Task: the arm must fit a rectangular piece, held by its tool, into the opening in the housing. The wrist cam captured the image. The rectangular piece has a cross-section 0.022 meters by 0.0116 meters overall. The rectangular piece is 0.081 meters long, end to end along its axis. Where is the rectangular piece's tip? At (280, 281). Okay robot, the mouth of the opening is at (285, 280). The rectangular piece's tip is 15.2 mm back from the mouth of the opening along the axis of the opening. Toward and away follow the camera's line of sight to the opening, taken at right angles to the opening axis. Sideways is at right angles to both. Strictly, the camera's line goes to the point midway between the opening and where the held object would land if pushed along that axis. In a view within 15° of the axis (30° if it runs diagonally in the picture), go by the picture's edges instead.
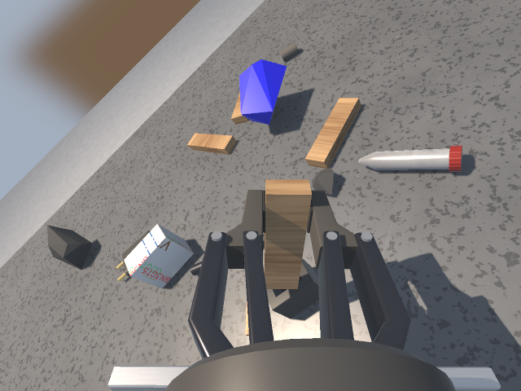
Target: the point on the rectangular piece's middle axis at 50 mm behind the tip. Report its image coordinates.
(284, 230)

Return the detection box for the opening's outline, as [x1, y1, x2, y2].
[269, 265, 301, 297]

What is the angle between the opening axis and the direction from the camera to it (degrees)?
30.8 degrees

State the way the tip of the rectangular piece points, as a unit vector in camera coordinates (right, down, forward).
[0.00, 0.76, 0.65]

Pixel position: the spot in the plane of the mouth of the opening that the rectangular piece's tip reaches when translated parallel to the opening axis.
(289, 287)

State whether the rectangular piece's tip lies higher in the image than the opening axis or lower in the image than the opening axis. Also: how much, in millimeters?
Lower, 2 mm

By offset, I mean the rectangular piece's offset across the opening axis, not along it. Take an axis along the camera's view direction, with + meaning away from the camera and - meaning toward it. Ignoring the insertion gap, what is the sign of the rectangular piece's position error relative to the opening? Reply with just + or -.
-

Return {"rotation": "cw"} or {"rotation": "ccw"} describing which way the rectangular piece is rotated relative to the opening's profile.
{"rotation": "cw"}

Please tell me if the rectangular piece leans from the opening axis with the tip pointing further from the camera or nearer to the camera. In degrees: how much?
Further, 14.3 degrees

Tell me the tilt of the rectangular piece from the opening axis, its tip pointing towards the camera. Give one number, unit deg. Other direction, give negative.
-14.3

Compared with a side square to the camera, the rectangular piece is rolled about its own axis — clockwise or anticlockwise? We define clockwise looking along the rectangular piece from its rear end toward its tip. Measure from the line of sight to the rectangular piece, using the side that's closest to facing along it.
Anticlockwise

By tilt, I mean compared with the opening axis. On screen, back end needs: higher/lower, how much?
Lower, 29.3°

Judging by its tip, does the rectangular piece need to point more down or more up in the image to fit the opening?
up
